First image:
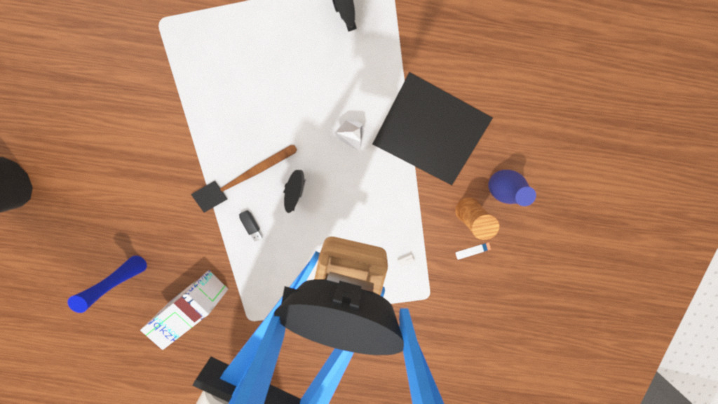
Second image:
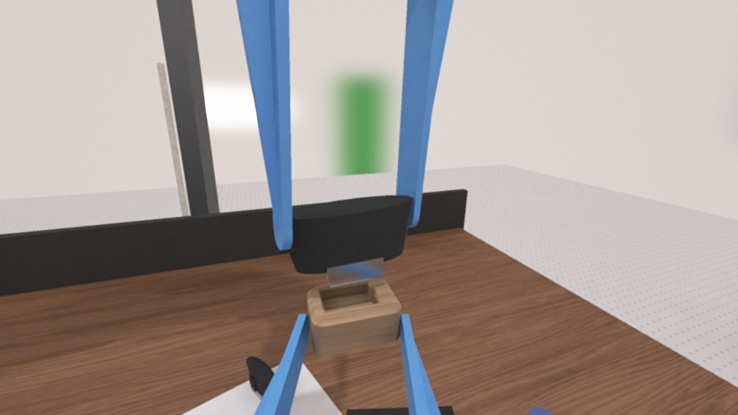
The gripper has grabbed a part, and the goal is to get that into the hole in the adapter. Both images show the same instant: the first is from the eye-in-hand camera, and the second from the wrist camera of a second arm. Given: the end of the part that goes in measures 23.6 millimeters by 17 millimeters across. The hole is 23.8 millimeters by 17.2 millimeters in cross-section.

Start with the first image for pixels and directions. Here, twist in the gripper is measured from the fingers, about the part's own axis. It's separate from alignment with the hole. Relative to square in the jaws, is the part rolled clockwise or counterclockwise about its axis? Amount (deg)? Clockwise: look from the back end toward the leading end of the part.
13.5° clockwise
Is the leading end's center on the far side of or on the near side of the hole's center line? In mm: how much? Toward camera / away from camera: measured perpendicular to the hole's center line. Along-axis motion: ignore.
1.9 mm to the far side
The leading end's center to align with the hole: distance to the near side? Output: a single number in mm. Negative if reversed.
+1.9
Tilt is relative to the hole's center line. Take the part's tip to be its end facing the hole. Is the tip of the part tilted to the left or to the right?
The tip is tilted to the right.
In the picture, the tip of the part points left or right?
right
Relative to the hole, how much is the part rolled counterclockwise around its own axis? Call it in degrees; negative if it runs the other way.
-0.3
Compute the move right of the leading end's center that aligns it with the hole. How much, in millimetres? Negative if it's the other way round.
-1.8
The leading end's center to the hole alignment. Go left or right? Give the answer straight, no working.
Left
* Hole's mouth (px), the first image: (347, 274)
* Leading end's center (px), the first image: (348, 290)
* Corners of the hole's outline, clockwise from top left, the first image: (329, 256), (371, 265), (364, 292), (323, 283)
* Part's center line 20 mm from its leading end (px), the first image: (342, 314)
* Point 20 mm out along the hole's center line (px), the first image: (344, 295)
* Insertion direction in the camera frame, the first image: [0.03, -0.26, 0.96]
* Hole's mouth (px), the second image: (347, 295)
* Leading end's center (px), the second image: (352, 272)
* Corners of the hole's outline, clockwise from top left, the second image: (319, 289), (367, 281), (378, 302), (324, 311)
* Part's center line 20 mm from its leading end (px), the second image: (349, 230)
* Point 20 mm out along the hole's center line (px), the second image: (347, 255)
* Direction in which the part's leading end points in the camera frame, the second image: [0.06, 0.95, 0.30]
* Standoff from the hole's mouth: 12.4 mm
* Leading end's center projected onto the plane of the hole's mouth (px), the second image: (353, 297)
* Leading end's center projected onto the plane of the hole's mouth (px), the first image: (350, 278)
